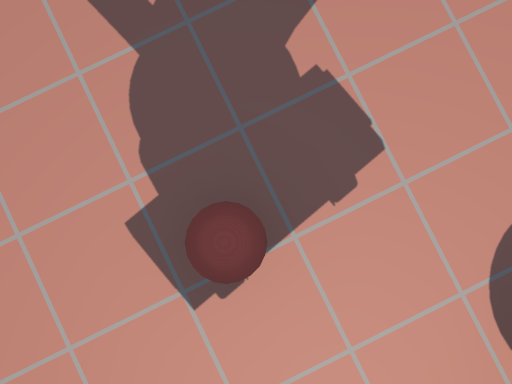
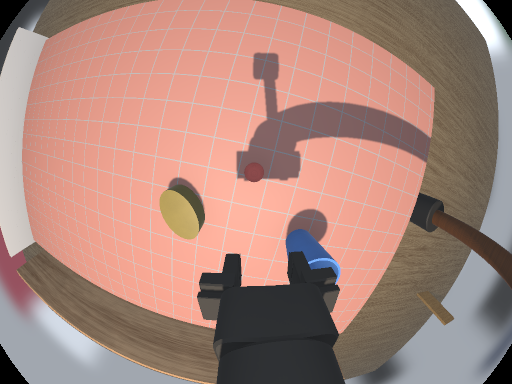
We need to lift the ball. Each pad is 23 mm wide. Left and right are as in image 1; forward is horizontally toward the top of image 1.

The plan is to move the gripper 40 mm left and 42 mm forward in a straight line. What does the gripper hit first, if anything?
Nothing
